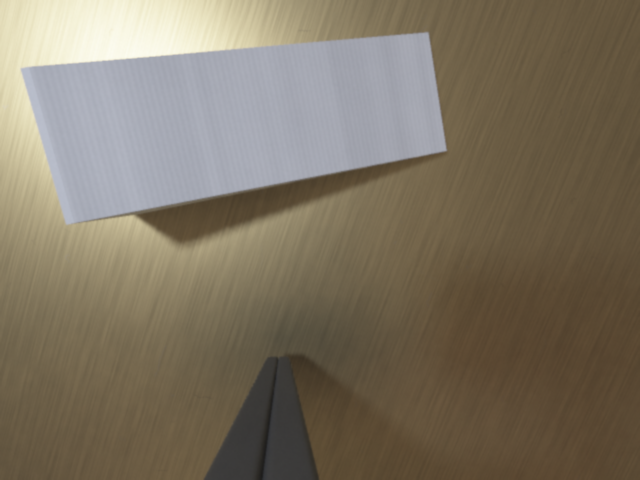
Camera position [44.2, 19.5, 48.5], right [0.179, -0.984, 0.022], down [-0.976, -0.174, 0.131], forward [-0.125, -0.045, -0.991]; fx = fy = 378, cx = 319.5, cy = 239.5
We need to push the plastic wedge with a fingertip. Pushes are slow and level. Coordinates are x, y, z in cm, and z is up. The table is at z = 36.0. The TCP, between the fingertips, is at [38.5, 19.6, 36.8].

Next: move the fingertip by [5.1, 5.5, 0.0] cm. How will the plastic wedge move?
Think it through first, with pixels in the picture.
The push goes from [278, 361] to [126, 172].
In the picture, it goes mostly up.
The center of mass is at [223, 131].
The push's line passes left of the center of mass.
Pushing up, left of the center of mass, turns it clockwise.
Answer: It slides, and turns clockwise by about 15° (seen from above).
